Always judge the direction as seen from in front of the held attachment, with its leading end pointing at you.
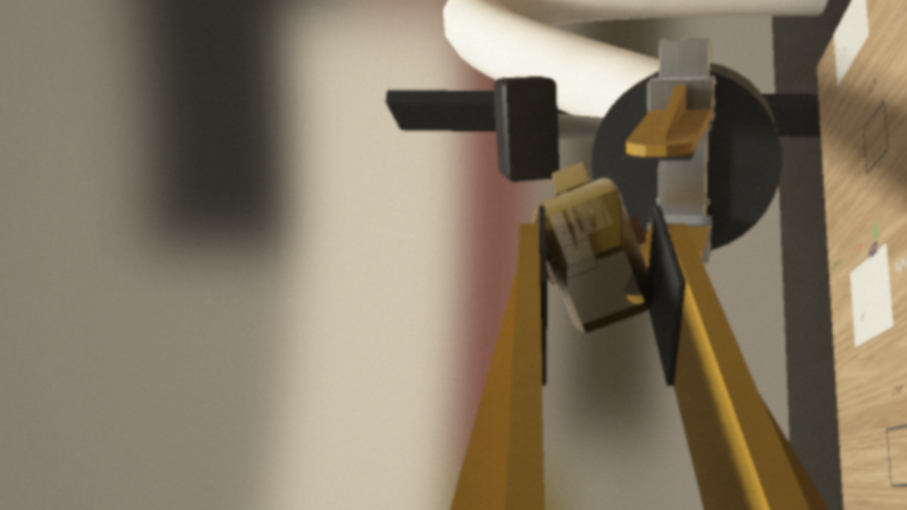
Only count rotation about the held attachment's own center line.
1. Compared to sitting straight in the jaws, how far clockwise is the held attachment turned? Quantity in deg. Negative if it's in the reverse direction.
21.7
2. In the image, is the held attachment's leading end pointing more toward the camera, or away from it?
away
